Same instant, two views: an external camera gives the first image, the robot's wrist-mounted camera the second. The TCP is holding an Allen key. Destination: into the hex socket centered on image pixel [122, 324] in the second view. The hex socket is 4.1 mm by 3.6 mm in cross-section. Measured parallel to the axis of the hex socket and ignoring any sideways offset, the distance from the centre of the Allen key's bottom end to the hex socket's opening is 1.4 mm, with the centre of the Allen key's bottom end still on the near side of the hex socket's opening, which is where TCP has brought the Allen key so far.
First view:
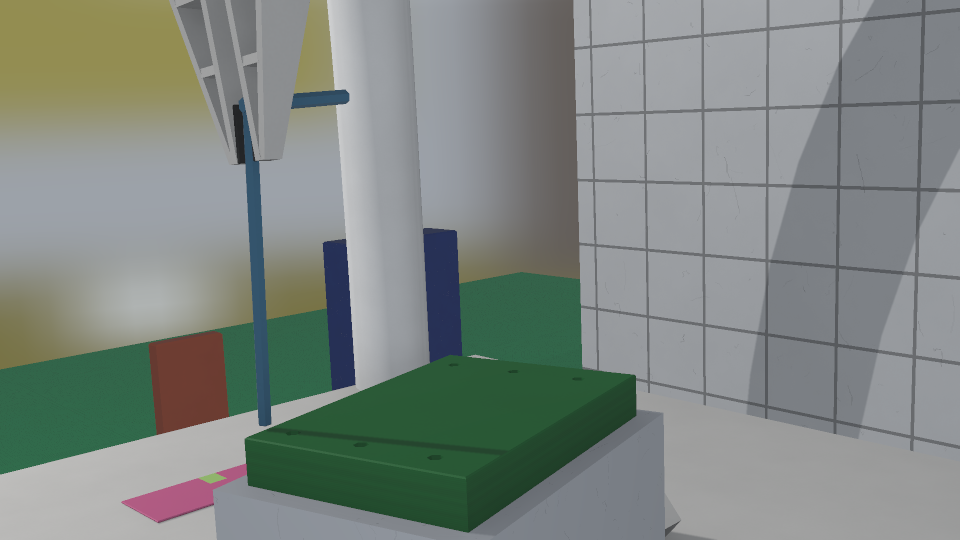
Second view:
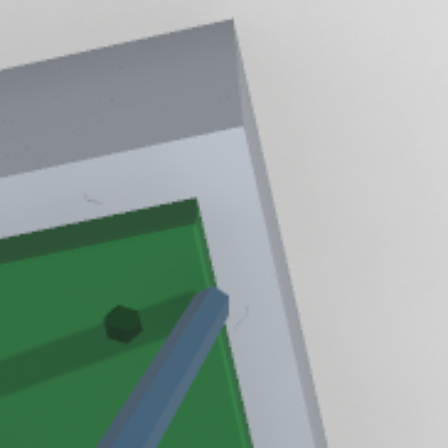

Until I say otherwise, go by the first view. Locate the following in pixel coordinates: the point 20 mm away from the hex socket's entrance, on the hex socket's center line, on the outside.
(287, 357)
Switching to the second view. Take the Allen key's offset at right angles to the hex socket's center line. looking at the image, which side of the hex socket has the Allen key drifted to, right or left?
right
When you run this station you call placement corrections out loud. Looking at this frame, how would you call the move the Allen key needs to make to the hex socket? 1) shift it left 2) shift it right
1
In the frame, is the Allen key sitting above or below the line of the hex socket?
Above
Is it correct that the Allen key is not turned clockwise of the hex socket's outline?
No
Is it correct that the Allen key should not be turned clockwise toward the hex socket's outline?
Yes
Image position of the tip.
(212, 304)
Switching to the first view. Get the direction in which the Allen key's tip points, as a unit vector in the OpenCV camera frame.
[-0.01, 0.96, 0.27]
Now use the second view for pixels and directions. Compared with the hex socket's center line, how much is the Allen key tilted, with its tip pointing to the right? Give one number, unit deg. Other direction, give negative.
7.0
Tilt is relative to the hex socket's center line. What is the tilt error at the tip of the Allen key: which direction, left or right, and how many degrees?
Right, 7.0°
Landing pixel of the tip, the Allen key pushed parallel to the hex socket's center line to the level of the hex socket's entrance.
(212, 300)
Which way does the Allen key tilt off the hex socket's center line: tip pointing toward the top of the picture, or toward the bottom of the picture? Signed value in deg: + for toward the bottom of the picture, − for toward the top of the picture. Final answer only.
2.9
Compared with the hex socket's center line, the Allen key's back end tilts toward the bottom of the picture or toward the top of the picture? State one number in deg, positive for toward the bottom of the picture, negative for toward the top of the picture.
-2.9
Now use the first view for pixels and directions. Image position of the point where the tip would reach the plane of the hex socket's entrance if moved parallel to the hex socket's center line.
(265, 429)
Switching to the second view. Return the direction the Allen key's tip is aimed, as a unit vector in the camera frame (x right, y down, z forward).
[0.21, -0.10, 0.97]
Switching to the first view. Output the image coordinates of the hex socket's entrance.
(293, 433)
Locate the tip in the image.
(265, 423)
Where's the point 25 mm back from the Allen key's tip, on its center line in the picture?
(260, 334)
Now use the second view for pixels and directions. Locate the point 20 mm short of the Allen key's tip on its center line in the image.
(185, 349)
